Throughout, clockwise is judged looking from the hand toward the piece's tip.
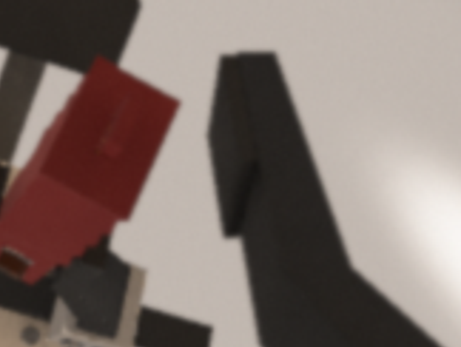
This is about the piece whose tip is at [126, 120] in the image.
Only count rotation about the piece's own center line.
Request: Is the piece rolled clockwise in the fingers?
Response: No
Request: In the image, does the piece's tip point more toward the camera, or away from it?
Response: Toward
